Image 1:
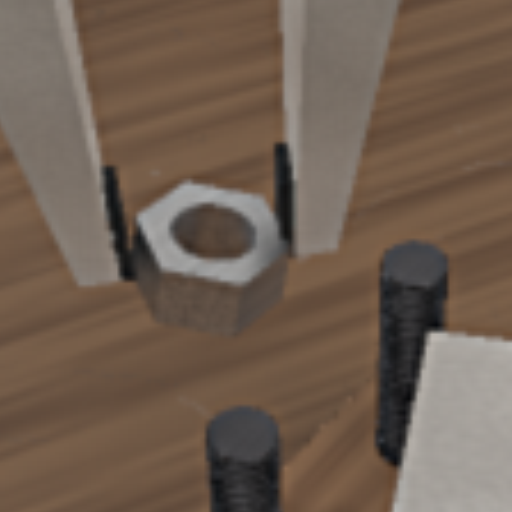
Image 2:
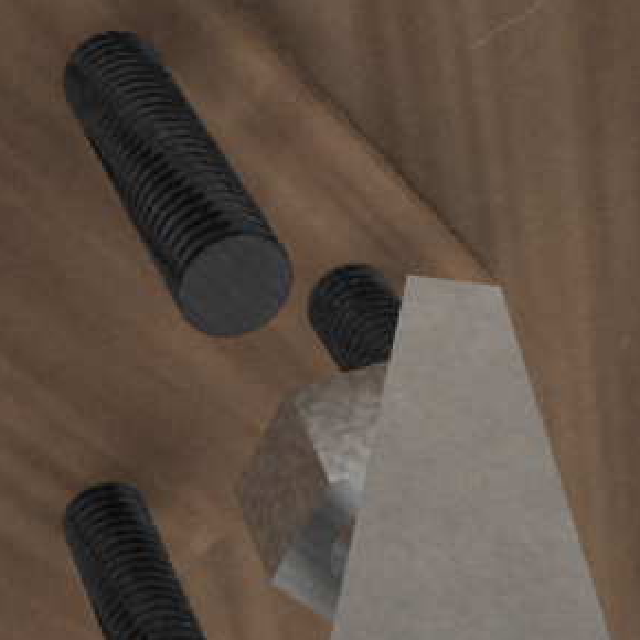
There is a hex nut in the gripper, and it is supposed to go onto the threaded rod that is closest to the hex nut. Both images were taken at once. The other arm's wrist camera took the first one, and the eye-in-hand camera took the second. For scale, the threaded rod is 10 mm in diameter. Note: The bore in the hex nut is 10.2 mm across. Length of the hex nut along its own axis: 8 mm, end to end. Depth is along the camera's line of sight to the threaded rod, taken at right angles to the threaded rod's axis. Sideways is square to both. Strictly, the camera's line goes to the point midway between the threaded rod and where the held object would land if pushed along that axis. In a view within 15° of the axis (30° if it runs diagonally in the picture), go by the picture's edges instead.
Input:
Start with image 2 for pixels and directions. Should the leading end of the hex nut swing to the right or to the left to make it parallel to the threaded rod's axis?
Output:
left
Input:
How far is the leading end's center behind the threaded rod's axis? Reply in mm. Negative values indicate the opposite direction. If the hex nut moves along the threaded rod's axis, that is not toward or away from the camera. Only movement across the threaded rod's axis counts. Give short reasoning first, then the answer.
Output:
Image 2: leading end at [361, 446], threaded rod at [237, 288]
Image 1: leading end at [205, 286], threaded rod at [242, 432]
Let g be the gap along the axis, d the offset away from image 2's camera, and s the offset to the right in image 2
s ≈ 1.8 mm
In image 2 it looks 13.4 mm out along the axis: 0.61 g + 0.79 d - 0.01 s = 13.4
In image 1 it looks -3.6 mm across the axis (right is positive): 0.8 d - 0.59 s = -3.6
Solving: g = 26.1 mm, d = -3.2 mm
Final answer: -3.2
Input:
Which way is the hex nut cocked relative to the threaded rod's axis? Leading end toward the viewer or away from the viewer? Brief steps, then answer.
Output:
If it were straight, the hex nut would be seen about 44° from end-on
It's seen about 52° from end-on
Its back end leans 52 - 44 = 8° away from the viewer, so its leading end points toward the viewer
Final answer: toward
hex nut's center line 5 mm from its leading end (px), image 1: [210, 254]
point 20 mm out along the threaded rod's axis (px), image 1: [236, 319]
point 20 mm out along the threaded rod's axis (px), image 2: [324, 435]
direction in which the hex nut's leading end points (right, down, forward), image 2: [-0.36, -0.70, 0.61]
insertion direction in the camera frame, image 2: [-0.39, -0.58, 0.71]
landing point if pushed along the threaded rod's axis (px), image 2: [241, 250]
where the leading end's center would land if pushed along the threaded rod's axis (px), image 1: [214, 435]
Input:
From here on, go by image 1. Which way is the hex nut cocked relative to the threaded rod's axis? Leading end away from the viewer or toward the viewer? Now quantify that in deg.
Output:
toward, 1°
